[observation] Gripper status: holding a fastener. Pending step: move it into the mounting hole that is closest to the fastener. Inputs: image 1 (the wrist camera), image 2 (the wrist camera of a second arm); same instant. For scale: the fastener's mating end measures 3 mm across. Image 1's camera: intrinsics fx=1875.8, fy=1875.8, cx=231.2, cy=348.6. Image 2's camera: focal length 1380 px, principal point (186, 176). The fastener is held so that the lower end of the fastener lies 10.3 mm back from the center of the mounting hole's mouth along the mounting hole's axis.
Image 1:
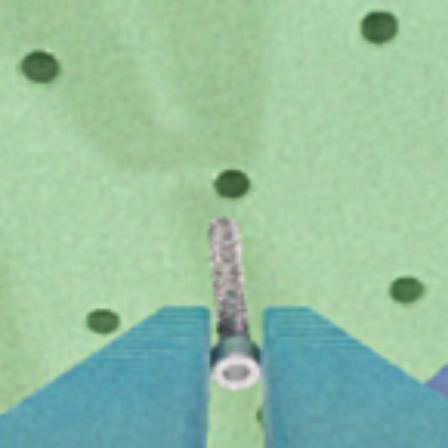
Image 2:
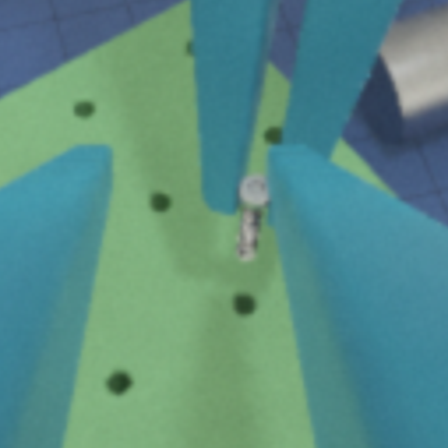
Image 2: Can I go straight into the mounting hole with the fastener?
No. Swing the fastener's tail end 3 degrees left and 4 degrees to the far side, pivoting on its leading end. Shift the fastener 3.0 mm to the near side. Then slide it straight in.
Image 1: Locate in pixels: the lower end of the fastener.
(223, 227)
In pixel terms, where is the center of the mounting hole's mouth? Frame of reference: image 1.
(232, 186)
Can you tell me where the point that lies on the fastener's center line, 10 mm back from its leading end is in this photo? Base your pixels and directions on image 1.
(229, 299)
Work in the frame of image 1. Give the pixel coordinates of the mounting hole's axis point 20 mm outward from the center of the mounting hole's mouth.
(231, 316)
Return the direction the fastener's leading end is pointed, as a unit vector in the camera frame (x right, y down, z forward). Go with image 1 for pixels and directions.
[-0.06, -0.71, 0.70]
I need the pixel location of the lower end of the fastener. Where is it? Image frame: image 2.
(246, 251)
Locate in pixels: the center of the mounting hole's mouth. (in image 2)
(244, 303)
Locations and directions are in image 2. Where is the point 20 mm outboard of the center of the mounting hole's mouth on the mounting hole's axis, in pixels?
(247, 234)
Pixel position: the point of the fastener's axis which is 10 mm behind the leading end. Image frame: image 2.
(250, 220)
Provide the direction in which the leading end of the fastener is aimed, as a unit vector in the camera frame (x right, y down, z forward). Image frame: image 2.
[-0.03, 0.50, 0.87]
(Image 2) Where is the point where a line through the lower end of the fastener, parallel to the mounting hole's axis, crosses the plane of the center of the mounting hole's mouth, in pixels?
(244, 286)
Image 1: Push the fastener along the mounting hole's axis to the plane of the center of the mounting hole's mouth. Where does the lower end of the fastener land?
(224, 163)
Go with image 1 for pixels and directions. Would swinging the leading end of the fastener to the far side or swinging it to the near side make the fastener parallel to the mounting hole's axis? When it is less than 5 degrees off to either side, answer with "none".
none
